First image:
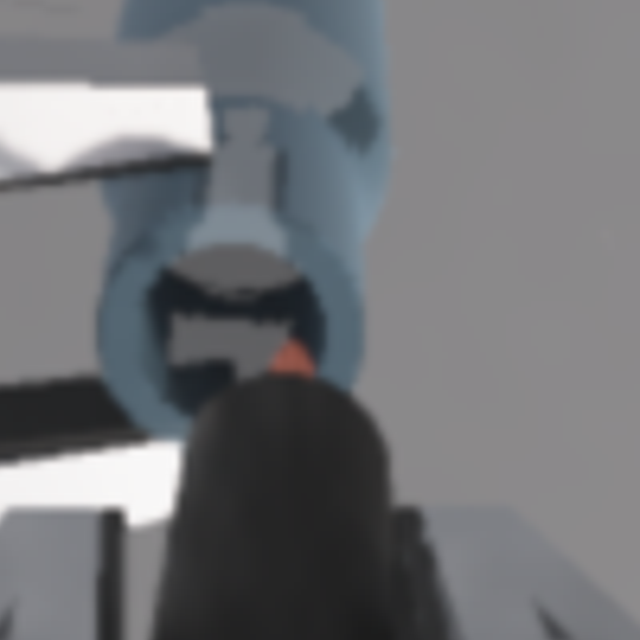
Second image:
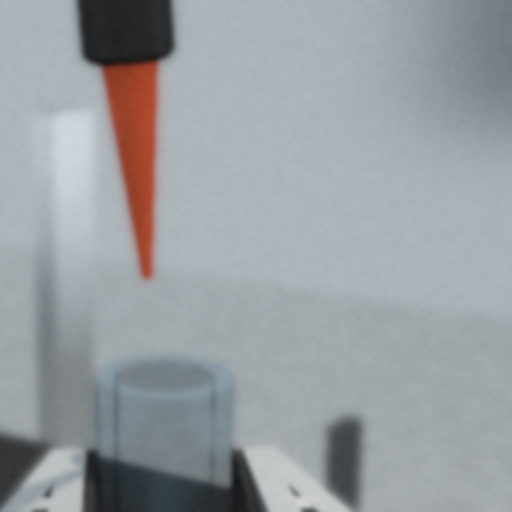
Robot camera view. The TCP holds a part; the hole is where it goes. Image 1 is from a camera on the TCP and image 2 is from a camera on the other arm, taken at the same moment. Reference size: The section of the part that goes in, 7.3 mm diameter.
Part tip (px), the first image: [292, 353]
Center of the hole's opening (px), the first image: [230, 335]
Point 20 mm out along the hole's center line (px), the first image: [223, 437]
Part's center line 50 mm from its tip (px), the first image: [277, 590]
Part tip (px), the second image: [147, 278]
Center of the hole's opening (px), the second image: [164, 375]
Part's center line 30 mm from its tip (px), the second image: [127, 40]
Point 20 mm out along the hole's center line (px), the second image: [165, 220]
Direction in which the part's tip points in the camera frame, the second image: [0.09, 0.96, 0.26]
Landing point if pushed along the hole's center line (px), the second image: [147, 364]
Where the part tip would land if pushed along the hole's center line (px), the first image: [293, 298]

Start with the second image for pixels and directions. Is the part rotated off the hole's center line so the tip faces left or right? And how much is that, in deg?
Right, 5°

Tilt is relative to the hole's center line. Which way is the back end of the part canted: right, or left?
It's canted left.

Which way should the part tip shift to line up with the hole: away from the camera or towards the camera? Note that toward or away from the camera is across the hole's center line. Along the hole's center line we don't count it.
Towards

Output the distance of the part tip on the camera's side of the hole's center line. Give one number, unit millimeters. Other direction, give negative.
-4
